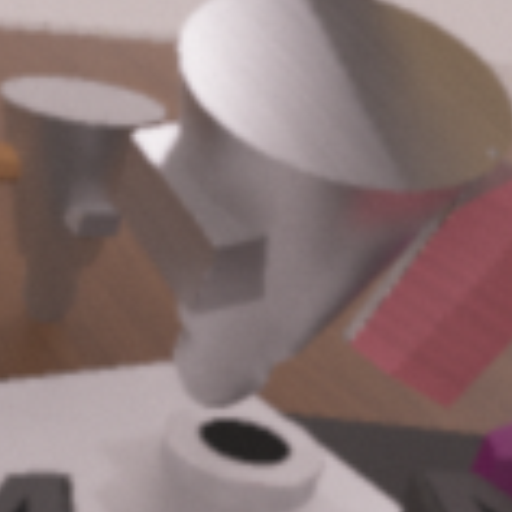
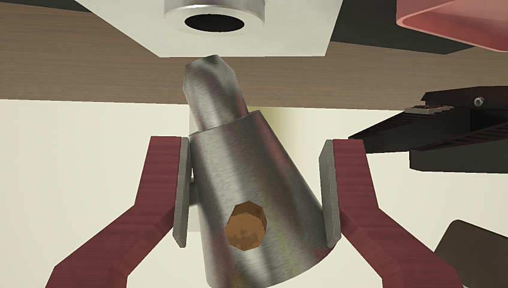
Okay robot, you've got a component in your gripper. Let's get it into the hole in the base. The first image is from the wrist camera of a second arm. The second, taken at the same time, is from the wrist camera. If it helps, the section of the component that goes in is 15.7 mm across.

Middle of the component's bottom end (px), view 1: x=210, y=386
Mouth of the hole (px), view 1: x=244, y=440
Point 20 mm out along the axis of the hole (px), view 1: x=275, y=336
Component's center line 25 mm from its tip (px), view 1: x=257, y=281
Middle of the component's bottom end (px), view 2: x=201, y=60
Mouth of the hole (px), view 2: x=214, y=23
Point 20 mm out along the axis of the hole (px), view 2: x=213, y=97
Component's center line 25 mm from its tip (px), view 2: x=231, y=141
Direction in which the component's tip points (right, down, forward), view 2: [-0.34, -0.93, -0.12]
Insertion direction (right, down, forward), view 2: [0.02, -1.00, 0.01]
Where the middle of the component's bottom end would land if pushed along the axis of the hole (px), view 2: x=201, y=30
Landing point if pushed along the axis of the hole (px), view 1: x=198, y=430

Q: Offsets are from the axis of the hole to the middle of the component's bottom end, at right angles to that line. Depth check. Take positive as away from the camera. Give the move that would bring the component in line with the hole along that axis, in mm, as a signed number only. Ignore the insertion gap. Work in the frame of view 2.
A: -7.0

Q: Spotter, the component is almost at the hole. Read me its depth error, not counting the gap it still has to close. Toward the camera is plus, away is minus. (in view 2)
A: -7.0 mm

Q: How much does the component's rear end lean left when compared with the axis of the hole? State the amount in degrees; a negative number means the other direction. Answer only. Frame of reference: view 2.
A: -21

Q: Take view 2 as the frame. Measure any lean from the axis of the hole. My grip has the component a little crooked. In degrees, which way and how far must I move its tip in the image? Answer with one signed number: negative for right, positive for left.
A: -21°

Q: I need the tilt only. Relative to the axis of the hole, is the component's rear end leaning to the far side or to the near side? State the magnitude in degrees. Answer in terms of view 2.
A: 5 deg to the far side
